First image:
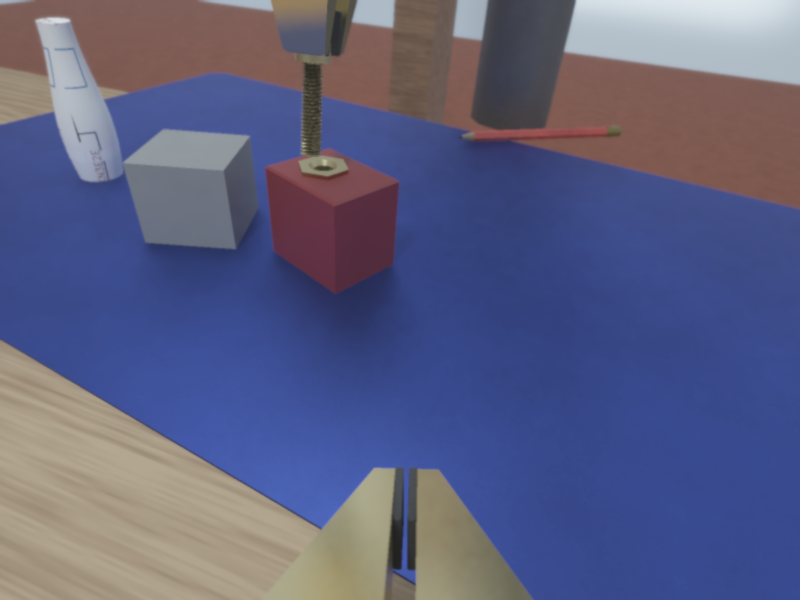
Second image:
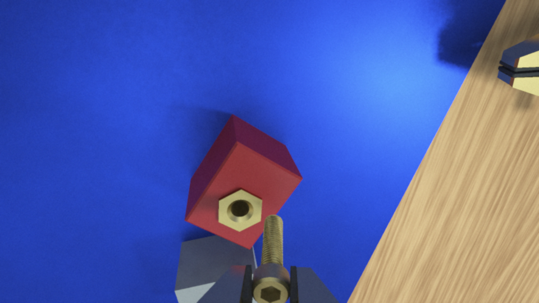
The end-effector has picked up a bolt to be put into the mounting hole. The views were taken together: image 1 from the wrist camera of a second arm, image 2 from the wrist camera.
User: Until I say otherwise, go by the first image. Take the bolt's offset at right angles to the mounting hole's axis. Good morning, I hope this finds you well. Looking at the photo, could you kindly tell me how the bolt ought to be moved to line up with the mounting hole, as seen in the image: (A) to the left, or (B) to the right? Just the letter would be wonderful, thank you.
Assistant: B
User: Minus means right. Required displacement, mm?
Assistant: -4.7 mm
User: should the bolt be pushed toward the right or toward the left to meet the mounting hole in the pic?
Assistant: toward the right
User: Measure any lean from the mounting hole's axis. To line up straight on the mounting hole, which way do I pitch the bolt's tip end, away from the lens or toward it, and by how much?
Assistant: Away from the lens, 10°
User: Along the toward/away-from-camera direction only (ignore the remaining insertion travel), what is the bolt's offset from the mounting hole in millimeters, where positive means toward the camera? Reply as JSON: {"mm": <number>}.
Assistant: {"mm": 12.7}
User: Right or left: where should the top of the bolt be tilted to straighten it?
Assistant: left
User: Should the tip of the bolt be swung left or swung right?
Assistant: It should be swung right.
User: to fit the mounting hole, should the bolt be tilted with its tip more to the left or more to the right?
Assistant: right
